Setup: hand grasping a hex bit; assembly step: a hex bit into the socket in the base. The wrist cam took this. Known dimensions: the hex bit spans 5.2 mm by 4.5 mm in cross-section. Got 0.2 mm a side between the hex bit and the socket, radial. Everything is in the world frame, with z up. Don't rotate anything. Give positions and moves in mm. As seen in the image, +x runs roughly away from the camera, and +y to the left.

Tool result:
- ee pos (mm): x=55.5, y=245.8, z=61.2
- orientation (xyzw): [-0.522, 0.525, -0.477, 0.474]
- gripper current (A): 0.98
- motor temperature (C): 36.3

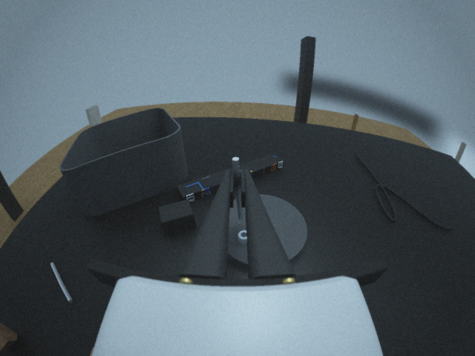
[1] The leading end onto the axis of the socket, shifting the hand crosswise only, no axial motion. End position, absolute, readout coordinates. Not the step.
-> x=41.2, y=243.6, z=61.2
